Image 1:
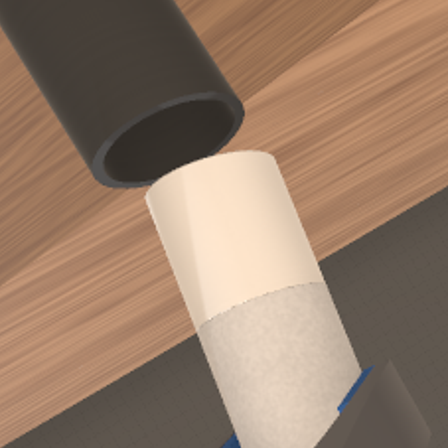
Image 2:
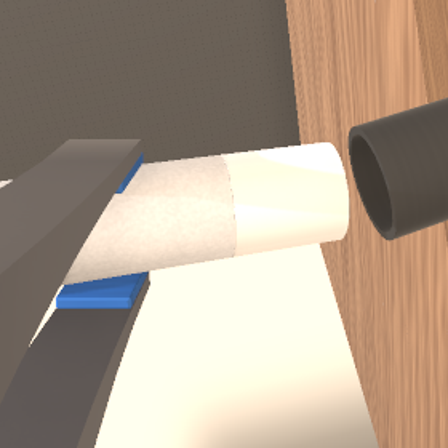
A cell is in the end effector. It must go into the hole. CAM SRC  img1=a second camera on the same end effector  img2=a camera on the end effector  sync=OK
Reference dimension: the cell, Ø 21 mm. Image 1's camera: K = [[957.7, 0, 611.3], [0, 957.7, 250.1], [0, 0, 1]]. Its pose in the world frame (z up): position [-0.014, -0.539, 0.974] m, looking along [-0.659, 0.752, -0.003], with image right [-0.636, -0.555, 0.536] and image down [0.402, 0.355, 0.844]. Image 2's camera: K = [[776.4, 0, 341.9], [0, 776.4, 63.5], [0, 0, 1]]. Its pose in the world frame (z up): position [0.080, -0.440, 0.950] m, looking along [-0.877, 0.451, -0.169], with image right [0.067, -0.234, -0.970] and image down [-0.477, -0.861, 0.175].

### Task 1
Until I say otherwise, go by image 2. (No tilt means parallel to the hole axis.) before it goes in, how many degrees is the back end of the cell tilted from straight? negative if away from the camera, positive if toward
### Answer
+5°

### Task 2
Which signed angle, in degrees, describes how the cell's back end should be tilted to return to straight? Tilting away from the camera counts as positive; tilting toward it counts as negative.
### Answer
+5°

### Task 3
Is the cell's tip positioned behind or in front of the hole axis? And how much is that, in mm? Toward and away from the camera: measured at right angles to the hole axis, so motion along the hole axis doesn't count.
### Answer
behind, 4 mm

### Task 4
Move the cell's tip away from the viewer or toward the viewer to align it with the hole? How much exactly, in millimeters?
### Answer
toward, 4 mm

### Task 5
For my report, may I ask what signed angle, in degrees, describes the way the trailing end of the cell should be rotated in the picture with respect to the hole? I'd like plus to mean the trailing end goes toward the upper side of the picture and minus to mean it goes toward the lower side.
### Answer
-10°

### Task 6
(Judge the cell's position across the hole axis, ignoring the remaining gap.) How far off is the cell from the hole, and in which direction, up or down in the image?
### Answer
1 mm up

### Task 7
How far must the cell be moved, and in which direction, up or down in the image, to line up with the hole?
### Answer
1 mm down
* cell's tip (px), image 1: [211, 178]
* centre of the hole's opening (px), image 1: [171, 141]
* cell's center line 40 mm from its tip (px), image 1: [300, 402]
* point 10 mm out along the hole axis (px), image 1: [203, 191]
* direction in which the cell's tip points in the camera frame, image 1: [-0.41, -0.91, 0.12]
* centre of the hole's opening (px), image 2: [370, 183]
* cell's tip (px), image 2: [334, 190]
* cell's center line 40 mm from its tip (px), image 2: [144, 217]
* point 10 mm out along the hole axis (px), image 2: [327, 197]
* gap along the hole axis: 7 mm
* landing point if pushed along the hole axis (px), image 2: [364, 180]
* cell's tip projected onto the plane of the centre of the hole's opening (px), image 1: [188, 143]
